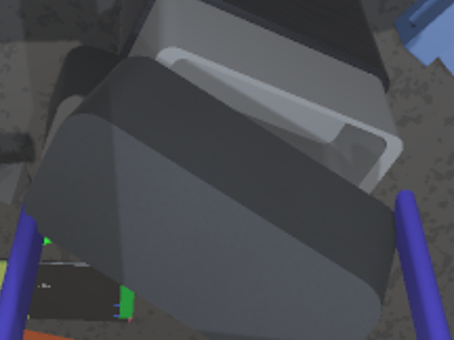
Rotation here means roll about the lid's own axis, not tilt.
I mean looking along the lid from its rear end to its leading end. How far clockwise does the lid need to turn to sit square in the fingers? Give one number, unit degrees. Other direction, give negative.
-28
